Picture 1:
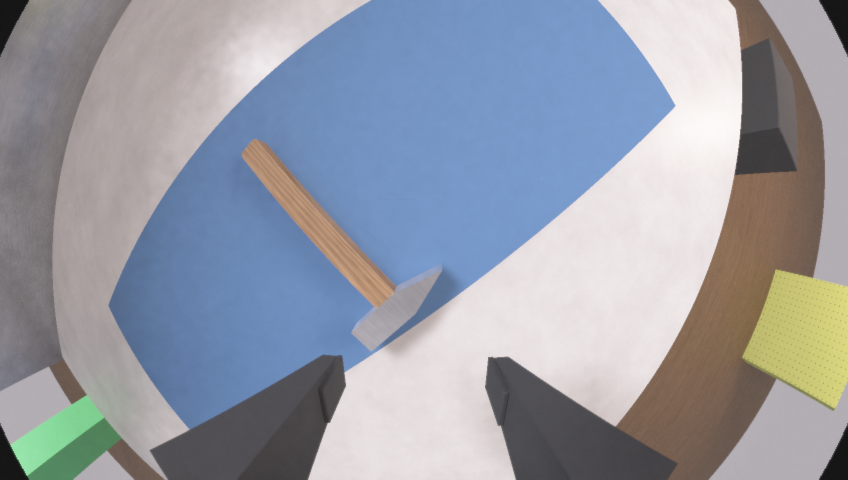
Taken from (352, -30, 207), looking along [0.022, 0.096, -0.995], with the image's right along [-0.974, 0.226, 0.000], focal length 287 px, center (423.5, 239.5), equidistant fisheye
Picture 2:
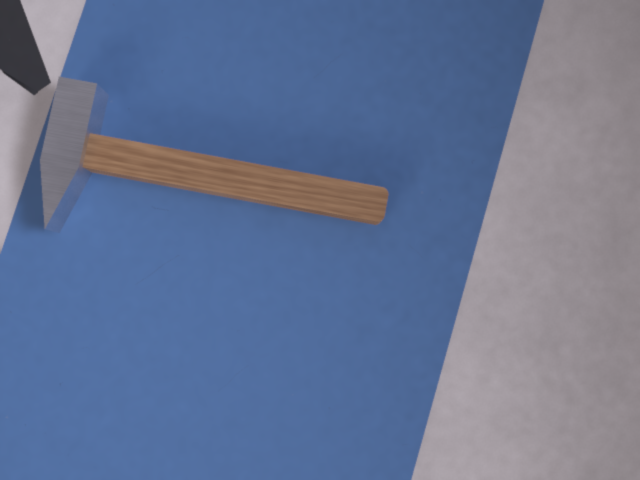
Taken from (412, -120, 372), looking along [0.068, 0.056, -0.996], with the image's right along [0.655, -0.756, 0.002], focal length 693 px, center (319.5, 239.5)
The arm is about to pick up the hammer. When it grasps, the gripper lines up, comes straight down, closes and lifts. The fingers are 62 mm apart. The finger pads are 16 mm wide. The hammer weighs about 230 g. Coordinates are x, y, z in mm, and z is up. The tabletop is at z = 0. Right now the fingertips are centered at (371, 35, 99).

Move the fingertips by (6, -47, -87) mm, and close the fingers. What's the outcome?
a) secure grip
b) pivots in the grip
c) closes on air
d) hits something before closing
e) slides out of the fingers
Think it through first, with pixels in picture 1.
Open fingertips: (349, 246) and (439, 247)
Their height above the table: 12 mm
Way in: a finger hits the hammer at (346, 241).
Answer: d

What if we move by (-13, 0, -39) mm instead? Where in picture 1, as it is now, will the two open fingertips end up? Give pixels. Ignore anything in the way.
(383, 331) and (494, 331)

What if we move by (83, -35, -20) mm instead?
(211, 309) and (301, 320)
